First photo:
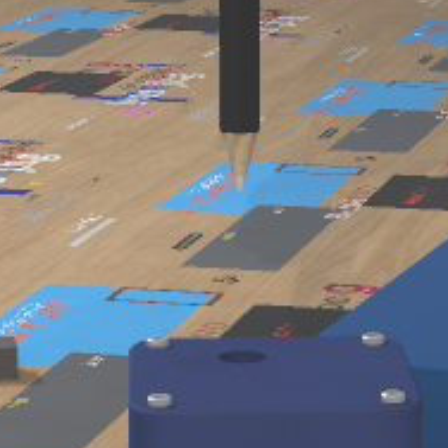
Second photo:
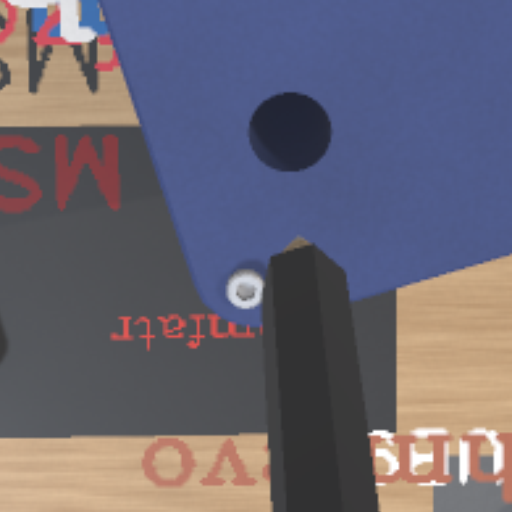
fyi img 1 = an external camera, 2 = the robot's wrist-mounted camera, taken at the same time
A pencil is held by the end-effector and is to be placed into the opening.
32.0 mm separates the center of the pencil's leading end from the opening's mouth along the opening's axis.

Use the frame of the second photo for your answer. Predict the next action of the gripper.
It's lined up and straight, so guide it straight in.
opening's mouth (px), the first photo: (242, 357)
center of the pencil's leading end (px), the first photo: (239, 190)
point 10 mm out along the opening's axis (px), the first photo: (242, 305)
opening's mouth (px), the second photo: (290, 132)
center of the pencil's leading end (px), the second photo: (298, 240)
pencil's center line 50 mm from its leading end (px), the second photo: (321, 471)
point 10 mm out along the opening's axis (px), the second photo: (292, 162)
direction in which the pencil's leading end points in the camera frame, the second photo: [-0.01, -0.24, 0.97]
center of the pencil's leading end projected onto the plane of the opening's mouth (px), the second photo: (289, 135)
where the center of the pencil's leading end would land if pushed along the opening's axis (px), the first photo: (240, 356)
